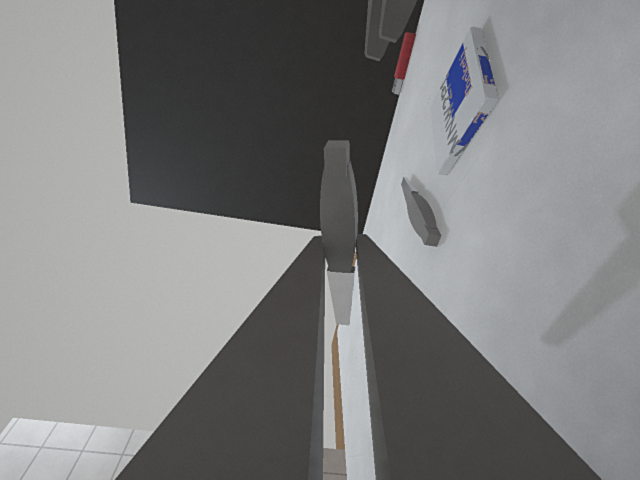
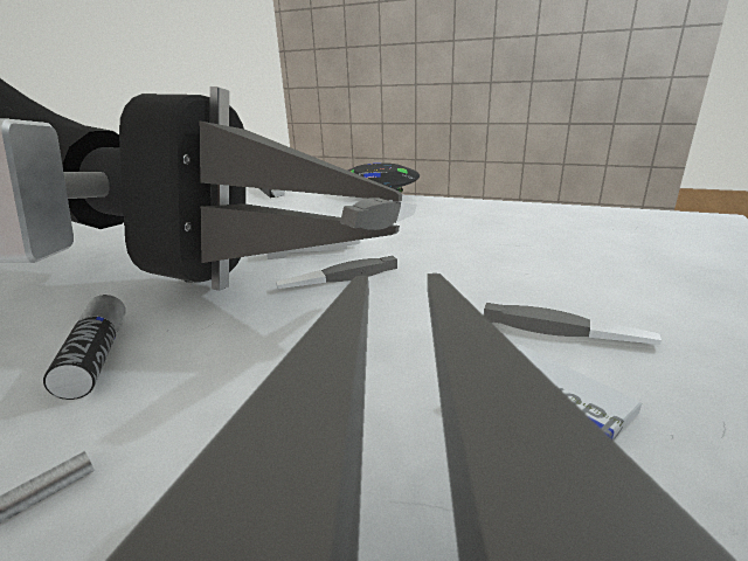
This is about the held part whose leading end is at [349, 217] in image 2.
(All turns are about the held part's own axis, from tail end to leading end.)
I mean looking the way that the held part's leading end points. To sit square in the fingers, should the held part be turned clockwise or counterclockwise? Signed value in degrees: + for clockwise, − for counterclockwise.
+10
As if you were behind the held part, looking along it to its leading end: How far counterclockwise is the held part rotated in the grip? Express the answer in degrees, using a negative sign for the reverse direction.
+10
